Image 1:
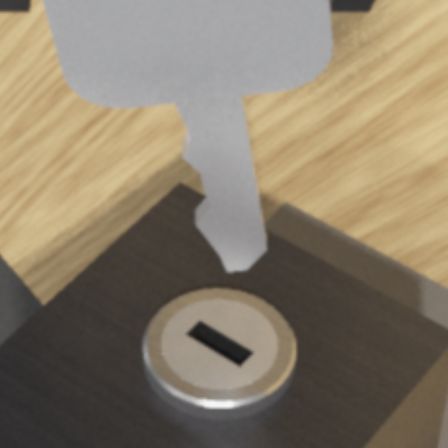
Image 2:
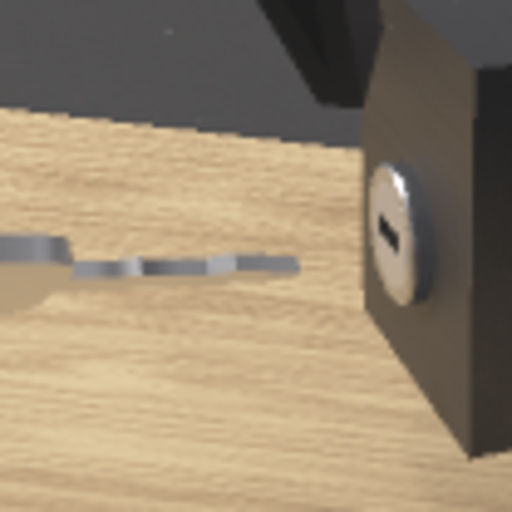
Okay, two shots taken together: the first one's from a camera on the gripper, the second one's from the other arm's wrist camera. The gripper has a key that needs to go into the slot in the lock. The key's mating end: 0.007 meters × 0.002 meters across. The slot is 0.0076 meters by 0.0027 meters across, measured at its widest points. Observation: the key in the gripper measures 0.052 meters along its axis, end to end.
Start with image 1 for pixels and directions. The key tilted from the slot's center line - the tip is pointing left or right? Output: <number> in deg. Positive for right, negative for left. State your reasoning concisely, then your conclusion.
Tip at [236, 263]
30 mm back along its center line: [199, 66]
If it were straight, that would be at [247, 49]
The difference has a component of 46.5 px left
At about 10.56 px/mm, that's 46.5 / 10.56 = 4.4 mm
Its tail end leans asin(4.4 / 30) = 8° that way, so its tip points right
So: 8
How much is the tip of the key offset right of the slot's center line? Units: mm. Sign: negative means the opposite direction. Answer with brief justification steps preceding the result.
Tip at [236, 263], slot at [219, 343]
Gap along the axis ≈ 11.2 mm
Pushed straight in, it lands at [233, 331]
Its miss has a component of 13.4 px right
Scale that way ≈ 8.97 px/mm
Offset = 13.4 / 8.97 = 1.5 mm
So: 1.5
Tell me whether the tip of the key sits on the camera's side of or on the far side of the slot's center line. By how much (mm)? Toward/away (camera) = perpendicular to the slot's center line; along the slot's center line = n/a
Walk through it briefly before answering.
Image 1: tip at [236, 263], slot at [219, 343]
Image 2: tip at [295, 266], slot at [390, 235]
Let g be the gap along the axis, d the offset away from image 1's camera, and s the offset to the right in image 1
s ≈ 1.5 mm
In image 1 it looks 8.6 mm out along the axis: 0.64 g + 0.77 d = 8.6
In image 2 it looks 11.1 mm out along the axis: 0.96 g - 0.04 d + 0.27 s = 11.1
Solving: g = 11.2 mm, d = 1.8 mm
So: 1.8 mm to the far side
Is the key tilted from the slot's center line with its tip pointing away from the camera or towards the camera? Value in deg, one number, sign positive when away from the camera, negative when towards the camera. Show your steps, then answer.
If it were straight, the key would be seen about 43° from end-on
It's seen about 39° from end-on
Its tail end leans 43 - 39 = 4° towards the camera, so its tip points away from the camera
So: 4
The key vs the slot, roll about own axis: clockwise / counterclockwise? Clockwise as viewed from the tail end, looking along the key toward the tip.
Counterclockwise
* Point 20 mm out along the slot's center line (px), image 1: [224, 218]
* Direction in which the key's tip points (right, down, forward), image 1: [0.15, 0.68, 0.72]
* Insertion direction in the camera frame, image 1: [0.00, 0.74, 0.67]
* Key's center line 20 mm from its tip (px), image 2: [120, 273]
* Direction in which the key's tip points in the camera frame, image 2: [0.82, -0.03, 0.57]
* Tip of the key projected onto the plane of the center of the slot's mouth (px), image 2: [389, 252]
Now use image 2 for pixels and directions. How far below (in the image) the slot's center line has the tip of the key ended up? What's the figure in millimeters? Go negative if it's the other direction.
2.0
